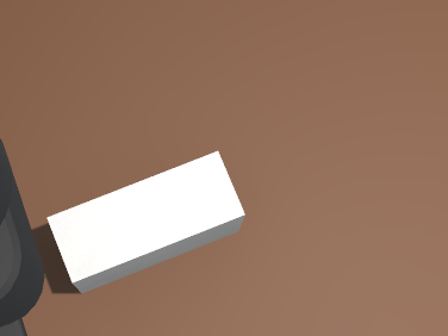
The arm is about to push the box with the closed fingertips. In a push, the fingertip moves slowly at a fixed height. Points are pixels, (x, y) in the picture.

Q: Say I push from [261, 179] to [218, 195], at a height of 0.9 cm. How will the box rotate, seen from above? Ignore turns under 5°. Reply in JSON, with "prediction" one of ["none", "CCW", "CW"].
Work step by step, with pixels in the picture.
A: In the picture, it goes mostly left.
The center of mass is at [147, 224].
The push's line passes through the center of mass.
Pushing left, through the center of mass, slides it with almost no turn.
Answer: {"prediction": "none"}
